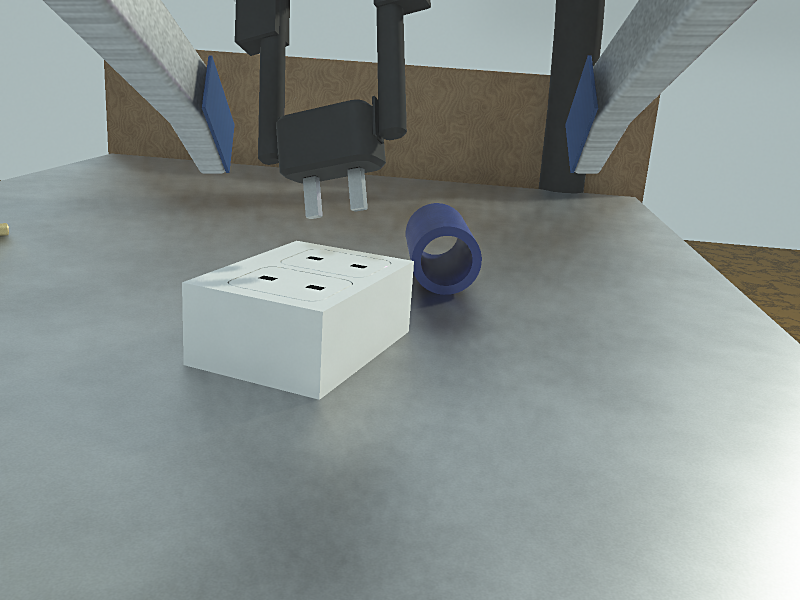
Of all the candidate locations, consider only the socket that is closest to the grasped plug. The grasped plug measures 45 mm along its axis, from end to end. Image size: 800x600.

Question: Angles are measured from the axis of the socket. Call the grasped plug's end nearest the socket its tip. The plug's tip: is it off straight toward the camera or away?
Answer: Toward, by 23°.
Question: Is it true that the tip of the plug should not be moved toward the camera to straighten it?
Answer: Yes
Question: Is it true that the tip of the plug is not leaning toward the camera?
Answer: No
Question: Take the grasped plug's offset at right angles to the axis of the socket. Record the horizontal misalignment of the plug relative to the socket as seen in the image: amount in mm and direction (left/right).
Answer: 1 mm left
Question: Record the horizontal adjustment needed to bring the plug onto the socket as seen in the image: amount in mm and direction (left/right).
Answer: 1 mm right
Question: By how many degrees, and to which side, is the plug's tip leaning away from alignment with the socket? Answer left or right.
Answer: 7 degrees, right
